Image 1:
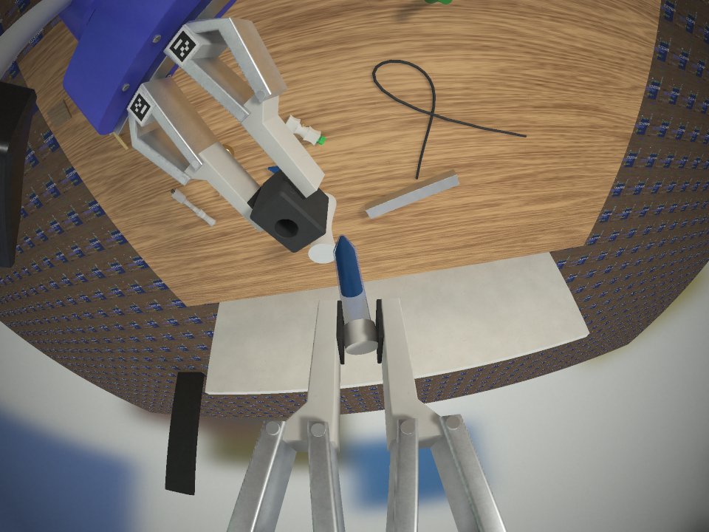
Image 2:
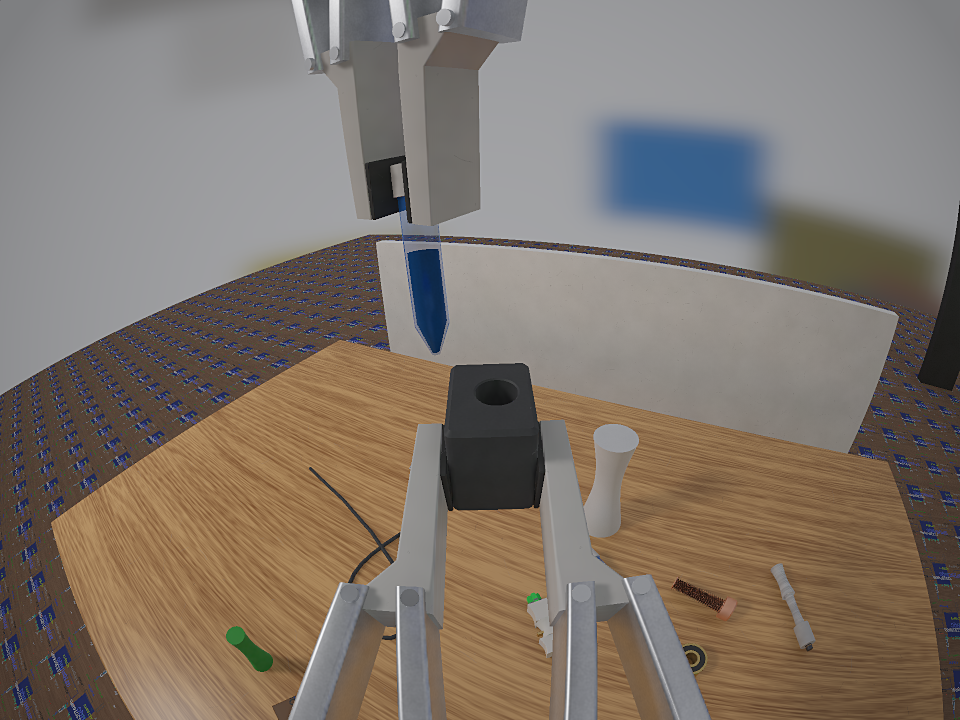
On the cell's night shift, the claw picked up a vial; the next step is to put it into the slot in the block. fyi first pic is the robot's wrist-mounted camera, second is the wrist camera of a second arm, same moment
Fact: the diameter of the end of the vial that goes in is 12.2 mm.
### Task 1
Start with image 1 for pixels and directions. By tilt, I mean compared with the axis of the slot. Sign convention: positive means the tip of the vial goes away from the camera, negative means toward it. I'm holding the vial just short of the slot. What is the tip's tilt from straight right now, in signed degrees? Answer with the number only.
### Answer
-4
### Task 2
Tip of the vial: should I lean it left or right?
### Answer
Right.
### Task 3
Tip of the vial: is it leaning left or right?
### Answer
Left.
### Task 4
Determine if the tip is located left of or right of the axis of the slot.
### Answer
Right
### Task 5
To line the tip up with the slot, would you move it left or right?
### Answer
Left
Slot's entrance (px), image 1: (286, 229)
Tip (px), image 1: (342, 236)
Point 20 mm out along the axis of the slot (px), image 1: (280, 255)
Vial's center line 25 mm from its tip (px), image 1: (348, 272)
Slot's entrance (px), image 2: (496, 391)
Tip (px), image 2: (436, 353)
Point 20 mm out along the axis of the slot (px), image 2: (495, 333)
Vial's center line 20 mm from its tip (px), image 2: (428, 298)
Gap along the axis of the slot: 0 mm
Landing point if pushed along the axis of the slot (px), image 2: (436, 354)
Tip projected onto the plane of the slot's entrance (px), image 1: (342, 235)
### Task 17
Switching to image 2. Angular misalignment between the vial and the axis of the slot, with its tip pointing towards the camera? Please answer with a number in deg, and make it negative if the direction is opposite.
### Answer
+10
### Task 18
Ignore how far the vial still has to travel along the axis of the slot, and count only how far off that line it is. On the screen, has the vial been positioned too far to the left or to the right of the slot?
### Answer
It has been positioned too far to the left.
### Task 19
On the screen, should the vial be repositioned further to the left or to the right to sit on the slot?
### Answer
It should be repositioned further to the right.
